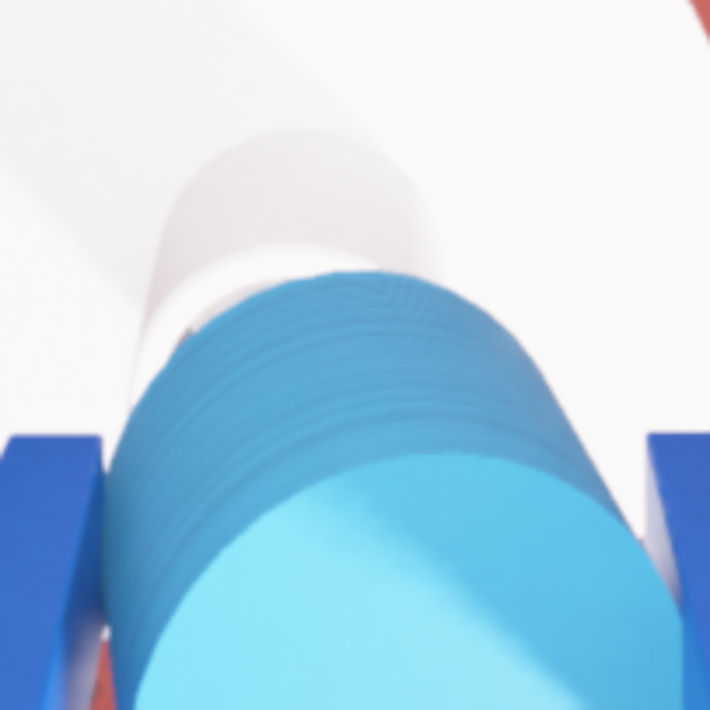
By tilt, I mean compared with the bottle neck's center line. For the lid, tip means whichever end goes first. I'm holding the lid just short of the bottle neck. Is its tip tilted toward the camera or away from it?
Away from the camera.

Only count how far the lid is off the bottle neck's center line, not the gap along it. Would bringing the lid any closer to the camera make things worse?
Yes

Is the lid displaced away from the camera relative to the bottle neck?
No

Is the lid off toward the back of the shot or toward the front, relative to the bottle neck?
Toward the front

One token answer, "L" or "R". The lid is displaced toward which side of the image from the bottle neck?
R

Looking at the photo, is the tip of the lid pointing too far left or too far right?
It's pointing too far left.
